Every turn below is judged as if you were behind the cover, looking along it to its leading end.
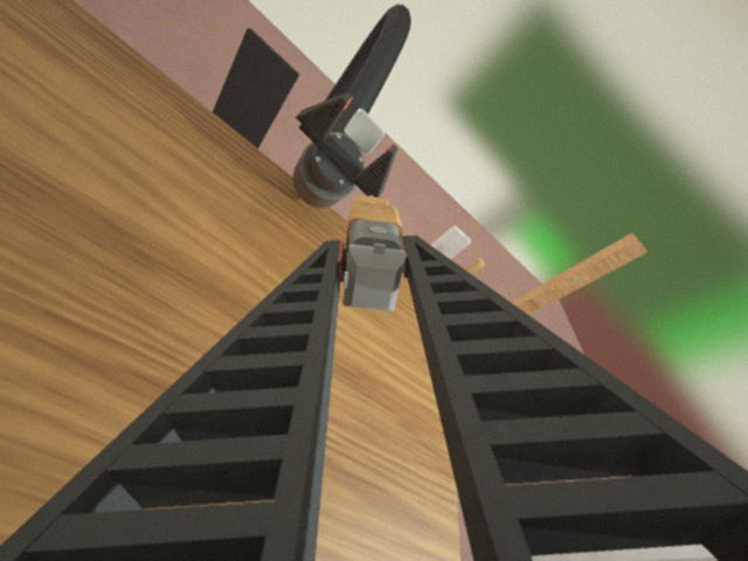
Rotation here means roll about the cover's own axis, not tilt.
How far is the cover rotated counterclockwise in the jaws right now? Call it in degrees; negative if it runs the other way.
-12

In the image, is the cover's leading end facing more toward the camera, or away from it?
Away
